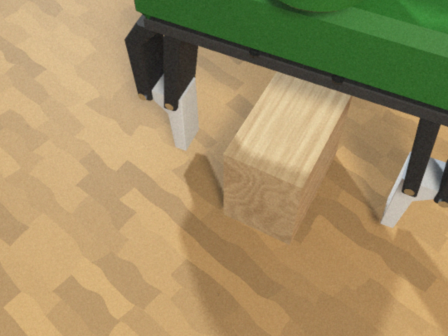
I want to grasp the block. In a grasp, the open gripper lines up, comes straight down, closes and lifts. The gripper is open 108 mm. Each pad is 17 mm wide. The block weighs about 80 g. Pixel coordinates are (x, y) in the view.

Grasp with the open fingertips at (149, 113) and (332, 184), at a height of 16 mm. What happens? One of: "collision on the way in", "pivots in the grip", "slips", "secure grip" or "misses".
secure grip
